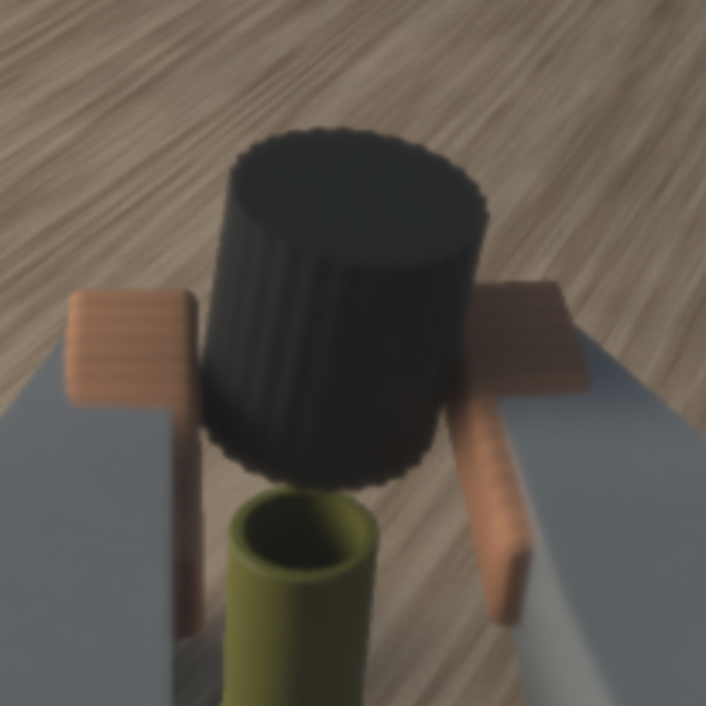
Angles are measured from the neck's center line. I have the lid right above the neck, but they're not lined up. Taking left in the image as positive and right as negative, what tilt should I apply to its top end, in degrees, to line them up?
7°
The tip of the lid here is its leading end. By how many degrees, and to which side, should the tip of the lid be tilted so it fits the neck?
7° to the right
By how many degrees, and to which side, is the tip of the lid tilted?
7° to the left
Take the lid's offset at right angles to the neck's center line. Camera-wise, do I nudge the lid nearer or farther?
farther
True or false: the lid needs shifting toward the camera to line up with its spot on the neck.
False
